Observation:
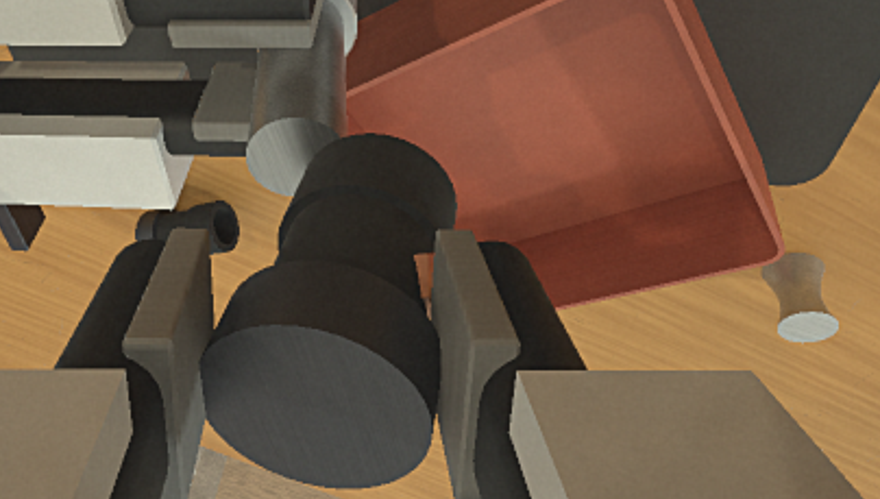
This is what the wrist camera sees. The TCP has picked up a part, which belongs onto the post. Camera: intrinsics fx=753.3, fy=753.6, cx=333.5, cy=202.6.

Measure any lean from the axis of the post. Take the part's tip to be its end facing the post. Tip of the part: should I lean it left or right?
Left.
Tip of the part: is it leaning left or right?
Right.
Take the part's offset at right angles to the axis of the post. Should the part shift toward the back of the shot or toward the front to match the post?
Toward the front
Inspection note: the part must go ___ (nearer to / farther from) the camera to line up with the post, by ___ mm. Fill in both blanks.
Nearer to, 4.7 mm
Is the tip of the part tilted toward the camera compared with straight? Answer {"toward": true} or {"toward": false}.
{"toward": false}
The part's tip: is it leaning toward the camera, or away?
away
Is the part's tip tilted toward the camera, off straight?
No.
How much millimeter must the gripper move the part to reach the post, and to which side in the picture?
15.6 mm to the left
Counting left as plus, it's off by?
-15.6 mm
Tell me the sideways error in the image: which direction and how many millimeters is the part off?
Right, 15.6 mm
